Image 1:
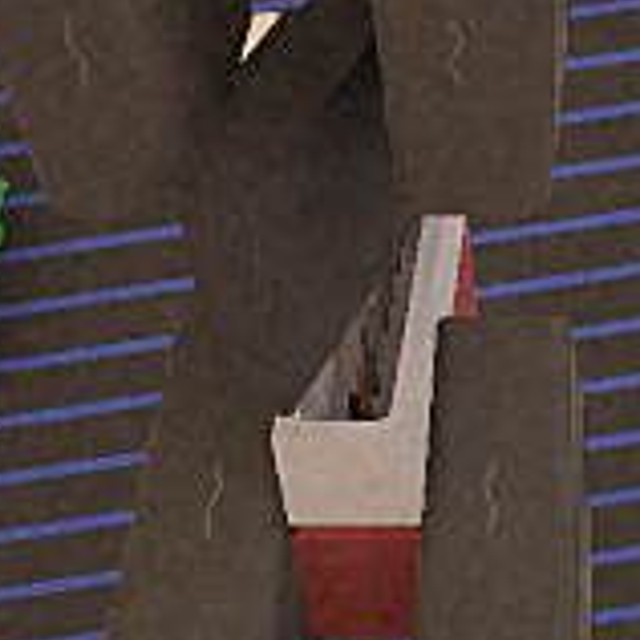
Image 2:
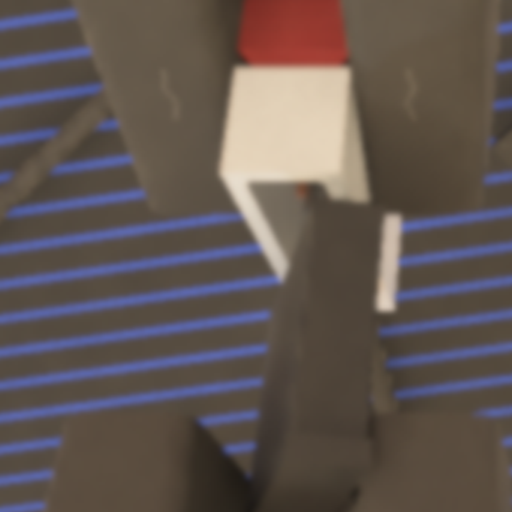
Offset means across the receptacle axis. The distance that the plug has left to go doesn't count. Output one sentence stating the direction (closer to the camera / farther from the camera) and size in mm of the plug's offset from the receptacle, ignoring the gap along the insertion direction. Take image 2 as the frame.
The plug is 2 mm closer to the camera.

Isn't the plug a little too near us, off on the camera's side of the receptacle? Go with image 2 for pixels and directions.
Yes

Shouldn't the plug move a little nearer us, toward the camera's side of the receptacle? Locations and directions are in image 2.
No

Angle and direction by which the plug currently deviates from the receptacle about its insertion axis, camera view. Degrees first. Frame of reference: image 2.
19° clockwise

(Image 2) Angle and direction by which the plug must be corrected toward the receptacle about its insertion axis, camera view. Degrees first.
19° counterclockwise

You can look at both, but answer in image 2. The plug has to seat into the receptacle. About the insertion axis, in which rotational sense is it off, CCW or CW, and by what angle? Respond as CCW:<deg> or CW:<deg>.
CW:19

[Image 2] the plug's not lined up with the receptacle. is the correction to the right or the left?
to the left

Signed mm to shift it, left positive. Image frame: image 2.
1 mm

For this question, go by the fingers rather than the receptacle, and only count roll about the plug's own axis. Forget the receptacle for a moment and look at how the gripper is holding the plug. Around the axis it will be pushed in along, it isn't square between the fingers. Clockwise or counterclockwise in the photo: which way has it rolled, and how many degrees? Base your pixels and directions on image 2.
clockwise, 19 degrees

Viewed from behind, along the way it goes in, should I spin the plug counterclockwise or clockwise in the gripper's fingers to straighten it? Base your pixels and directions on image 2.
counterclockwise
